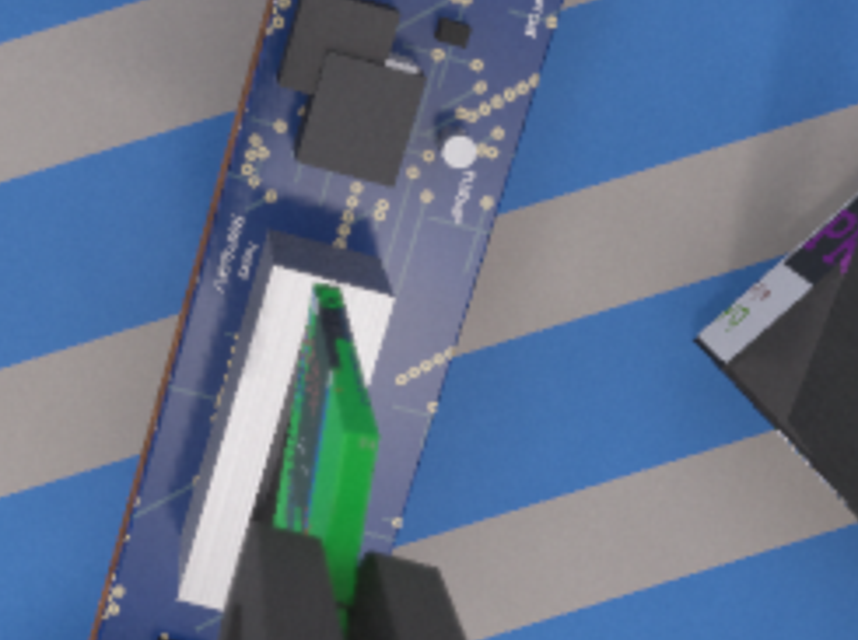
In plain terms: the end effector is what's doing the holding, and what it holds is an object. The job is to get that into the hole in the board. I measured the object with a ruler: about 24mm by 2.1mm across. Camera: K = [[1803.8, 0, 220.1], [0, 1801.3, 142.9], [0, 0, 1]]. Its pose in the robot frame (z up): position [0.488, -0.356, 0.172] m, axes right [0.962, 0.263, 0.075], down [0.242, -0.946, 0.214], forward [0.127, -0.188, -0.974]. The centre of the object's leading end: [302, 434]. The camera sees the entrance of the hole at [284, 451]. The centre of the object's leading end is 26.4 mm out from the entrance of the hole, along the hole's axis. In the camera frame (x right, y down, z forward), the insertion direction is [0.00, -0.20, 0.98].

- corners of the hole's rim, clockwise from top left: [306, 322], [335, 329], [262, 576], [234, 568]
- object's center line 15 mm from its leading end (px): [313, 512]
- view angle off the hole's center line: 21°
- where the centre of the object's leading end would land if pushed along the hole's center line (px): [287, 330]
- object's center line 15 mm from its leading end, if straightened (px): [313, 512]
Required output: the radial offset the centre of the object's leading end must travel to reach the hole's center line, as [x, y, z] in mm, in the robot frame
[2.8, -11.1, 0.2]
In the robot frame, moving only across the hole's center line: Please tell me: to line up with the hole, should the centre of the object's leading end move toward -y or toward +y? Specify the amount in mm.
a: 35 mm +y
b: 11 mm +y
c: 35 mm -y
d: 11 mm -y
d
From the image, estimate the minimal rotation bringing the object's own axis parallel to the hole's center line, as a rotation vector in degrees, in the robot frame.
[0, 0, 0]
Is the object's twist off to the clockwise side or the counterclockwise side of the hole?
counterclockwise
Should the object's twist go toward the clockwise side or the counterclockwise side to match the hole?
clockwise
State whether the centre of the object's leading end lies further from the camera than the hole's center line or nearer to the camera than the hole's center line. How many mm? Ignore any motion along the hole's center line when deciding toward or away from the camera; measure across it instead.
nearer, 11 mm
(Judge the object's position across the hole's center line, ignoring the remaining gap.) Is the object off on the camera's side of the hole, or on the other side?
the camera's side
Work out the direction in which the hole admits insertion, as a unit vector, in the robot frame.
[0.07, 0.00, -1.00]
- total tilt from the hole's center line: 0°
